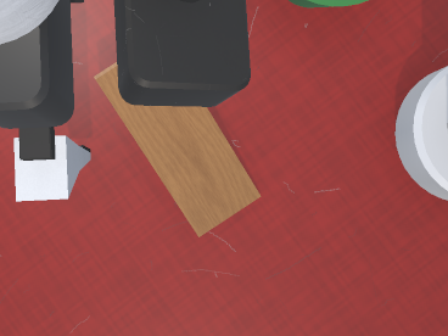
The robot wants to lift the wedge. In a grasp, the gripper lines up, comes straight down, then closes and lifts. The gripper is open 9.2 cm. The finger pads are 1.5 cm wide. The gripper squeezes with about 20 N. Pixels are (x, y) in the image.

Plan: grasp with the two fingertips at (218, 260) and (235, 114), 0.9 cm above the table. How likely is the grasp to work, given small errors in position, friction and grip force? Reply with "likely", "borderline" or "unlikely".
unlikely
